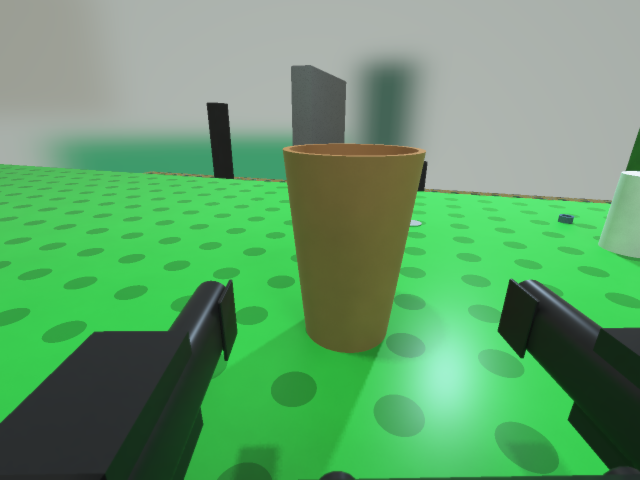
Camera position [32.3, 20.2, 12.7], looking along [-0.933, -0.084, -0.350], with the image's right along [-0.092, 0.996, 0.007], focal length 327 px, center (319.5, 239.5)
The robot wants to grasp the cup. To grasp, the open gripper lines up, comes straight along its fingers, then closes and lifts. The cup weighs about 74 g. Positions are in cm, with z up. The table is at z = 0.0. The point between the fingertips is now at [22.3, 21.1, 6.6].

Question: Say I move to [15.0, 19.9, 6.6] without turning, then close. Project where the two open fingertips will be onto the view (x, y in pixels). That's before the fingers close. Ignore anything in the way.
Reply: [257, 235] and [423, 235]

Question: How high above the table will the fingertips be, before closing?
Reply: 6.6 cm

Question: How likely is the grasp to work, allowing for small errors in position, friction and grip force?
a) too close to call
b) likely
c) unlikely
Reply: b
